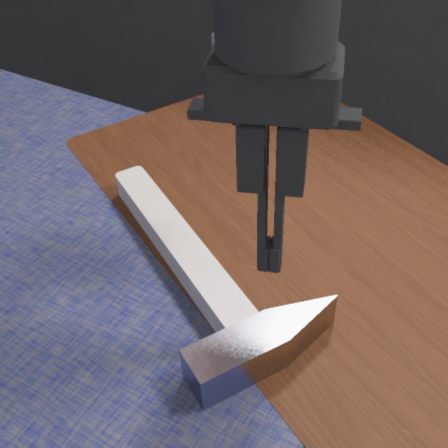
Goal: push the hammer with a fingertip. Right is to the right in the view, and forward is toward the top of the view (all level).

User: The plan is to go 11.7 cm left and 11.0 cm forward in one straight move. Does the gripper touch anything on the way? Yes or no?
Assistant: No
